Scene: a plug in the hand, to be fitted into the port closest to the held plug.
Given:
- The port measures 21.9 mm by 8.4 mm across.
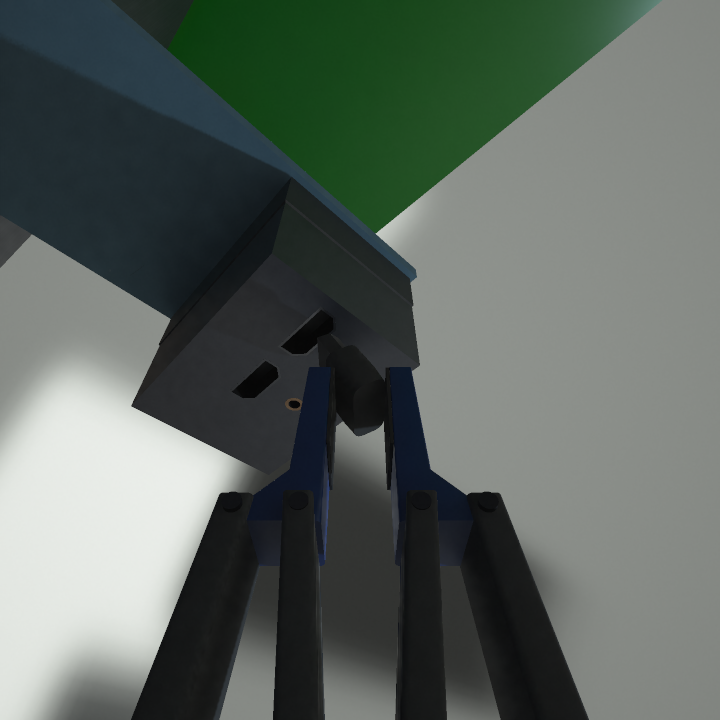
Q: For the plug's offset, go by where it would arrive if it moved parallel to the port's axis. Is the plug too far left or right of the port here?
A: right
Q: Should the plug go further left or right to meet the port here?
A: left
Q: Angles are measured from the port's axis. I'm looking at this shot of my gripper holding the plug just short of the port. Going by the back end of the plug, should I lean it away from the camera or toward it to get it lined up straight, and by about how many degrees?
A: Away from the camera, 5°
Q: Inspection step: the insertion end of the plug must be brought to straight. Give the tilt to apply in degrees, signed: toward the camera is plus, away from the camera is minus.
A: 5°
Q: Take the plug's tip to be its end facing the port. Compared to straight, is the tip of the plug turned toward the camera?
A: No
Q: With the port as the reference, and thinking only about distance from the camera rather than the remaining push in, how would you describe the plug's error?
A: Further from the camera than the target
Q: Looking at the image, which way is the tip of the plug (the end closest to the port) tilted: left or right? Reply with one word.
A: left
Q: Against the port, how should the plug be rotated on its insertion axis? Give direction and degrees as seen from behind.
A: Clockwise 43°
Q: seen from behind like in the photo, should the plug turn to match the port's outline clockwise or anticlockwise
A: clockwise
